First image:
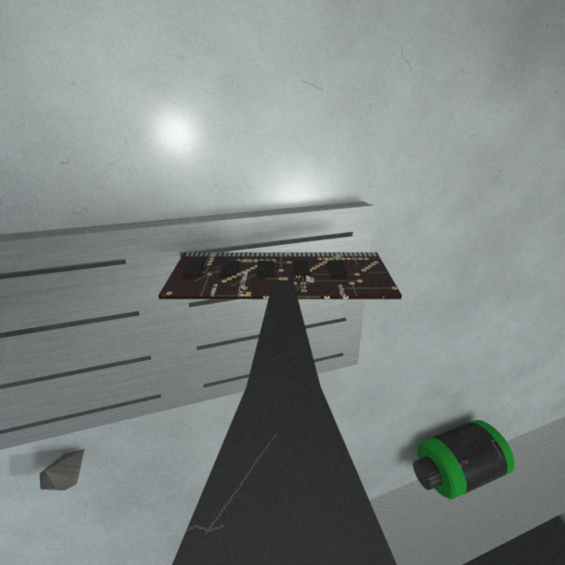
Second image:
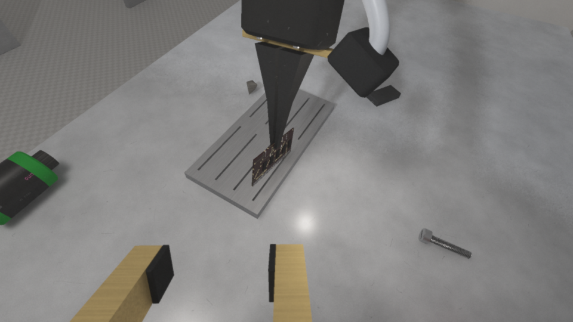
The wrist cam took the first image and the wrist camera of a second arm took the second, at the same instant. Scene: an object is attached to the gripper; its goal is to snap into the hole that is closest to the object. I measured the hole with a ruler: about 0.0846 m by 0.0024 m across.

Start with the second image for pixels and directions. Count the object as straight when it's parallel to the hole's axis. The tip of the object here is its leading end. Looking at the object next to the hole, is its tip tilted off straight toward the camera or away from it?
Its tip is tilted off toward the camera.

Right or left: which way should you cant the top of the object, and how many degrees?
Left, 3 degrees

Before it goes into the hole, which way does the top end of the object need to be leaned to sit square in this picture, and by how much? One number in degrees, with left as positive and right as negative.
3°

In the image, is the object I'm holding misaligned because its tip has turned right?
No
